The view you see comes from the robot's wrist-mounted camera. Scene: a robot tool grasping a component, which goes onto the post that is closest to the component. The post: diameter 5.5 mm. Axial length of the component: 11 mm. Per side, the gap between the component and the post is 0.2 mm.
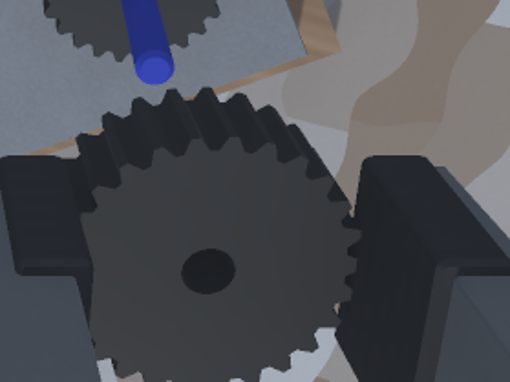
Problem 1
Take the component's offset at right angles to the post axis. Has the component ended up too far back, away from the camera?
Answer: Yes
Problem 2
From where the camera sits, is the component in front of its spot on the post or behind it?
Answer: behind
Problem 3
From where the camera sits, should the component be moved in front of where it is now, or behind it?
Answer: in front
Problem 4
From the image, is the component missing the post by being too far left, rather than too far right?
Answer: Yes
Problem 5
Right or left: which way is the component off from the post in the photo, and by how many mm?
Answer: Left, 1 mm
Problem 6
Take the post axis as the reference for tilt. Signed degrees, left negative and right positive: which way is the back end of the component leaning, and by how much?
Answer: +6°
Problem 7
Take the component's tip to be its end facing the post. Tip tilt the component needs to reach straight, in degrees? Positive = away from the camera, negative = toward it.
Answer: +2°
